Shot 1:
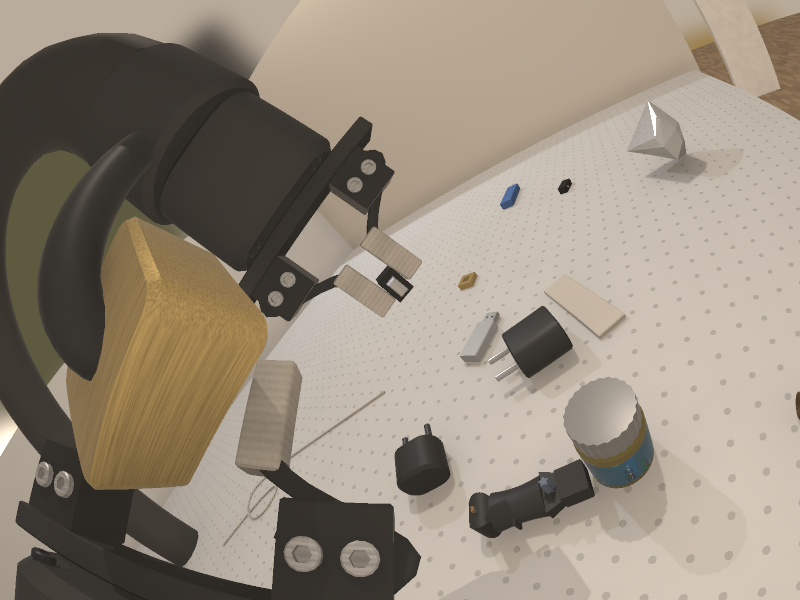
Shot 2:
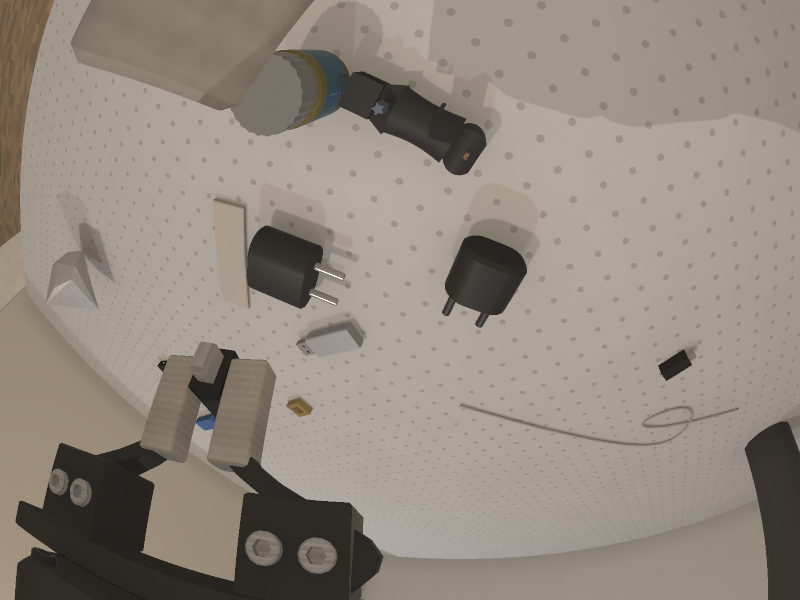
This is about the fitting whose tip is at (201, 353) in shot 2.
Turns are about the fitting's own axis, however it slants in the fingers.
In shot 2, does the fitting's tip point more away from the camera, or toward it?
toward

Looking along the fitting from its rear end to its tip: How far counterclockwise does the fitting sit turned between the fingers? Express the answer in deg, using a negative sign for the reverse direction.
4

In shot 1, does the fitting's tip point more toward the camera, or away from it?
toward
